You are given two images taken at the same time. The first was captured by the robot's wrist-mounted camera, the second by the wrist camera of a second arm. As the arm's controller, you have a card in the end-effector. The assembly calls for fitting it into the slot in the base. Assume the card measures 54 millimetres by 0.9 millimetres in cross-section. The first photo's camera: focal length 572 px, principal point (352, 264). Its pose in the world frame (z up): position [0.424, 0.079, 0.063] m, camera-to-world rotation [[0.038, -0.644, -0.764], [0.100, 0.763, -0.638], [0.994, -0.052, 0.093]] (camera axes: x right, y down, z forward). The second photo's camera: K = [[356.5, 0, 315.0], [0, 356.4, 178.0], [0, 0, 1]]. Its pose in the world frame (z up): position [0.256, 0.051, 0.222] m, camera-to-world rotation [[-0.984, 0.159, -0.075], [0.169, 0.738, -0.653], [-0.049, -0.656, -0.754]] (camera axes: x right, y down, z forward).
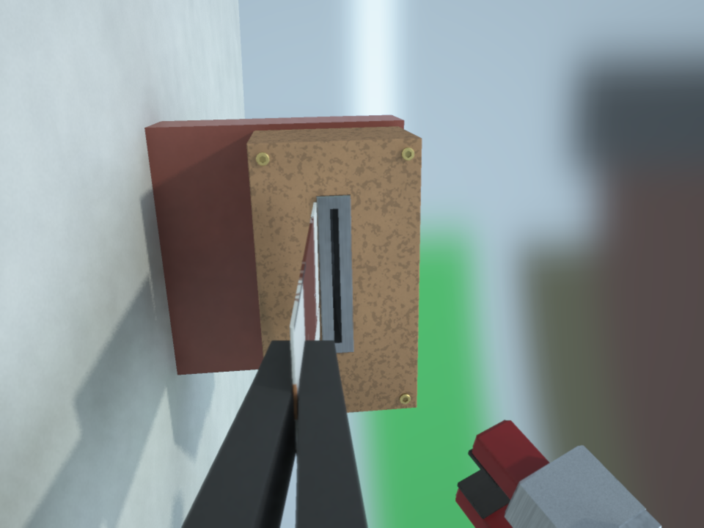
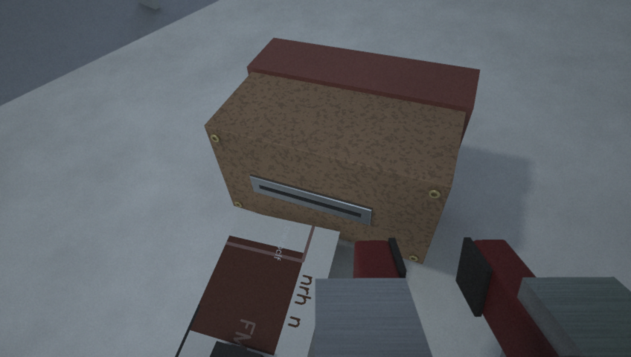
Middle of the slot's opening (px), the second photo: (307, 200)
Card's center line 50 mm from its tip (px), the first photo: (307, 343)
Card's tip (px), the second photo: (289, 220)
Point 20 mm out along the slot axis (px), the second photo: (292, 231)
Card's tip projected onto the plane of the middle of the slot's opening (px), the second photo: (296, 205)

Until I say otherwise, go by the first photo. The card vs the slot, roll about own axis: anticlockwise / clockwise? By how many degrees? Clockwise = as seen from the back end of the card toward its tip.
Clockwise, 1°

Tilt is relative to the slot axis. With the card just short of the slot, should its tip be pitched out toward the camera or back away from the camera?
Back away from the camera

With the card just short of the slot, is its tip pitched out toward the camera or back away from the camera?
Out toward the camera
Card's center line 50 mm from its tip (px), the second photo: (254, 318)
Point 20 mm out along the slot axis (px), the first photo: (340, 297)
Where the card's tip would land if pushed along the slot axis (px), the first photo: (315, 262)

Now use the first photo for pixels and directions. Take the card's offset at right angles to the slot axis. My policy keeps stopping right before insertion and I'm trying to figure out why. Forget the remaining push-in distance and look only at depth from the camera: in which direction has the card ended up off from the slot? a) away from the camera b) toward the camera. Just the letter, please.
b

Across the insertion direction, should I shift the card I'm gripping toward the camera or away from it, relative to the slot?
I should shift it away from the camera.
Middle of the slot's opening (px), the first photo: (336, 278)
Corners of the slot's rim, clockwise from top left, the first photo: (329, 208), (338, 208), (342, 342), (334, 343)
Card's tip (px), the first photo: (317, 271)

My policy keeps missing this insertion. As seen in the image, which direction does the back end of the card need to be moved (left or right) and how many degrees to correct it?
Right, 7 degrees

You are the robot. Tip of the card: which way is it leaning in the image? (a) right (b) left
a
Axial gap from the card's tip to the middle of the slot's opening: 10 mm

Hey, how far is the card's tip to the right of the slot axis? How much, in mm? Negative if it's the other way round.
-7

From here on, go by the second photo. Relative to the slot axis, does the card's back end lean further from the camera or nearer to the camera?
Further

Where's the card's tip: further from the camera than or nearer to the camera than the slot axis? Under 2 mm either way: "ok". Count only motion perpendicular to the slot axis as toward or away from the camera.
Further

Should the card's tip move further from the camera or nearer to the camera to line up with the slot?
Nearer
